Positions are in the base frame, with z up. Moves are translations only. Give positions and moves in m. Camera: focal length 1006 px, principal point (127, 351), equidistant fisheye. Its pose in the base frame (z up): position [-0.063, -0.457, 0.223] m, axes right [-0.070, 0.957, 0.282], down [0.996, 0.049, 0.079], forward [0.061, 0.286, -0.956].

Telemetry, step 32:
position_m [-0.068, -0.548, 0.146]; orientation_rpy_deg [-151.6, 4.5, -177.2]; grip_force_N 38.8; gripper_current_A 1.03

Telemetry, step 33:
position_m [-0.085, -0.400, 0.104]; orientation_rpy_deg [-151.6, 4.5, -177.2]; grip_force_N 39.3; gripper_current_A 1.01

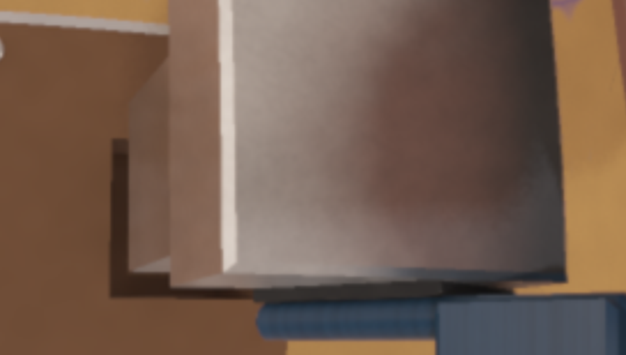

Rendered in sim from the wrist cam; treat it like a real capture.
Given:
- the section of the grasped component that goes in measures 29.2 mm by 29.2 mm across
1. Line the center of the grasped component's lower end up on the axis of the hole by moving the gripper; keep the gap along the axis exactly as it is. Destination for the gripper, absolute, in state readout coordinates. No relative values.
[-0.080, -0.399, 0.104]

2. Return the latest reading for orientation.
[-151.6, 4.5, -177.2]
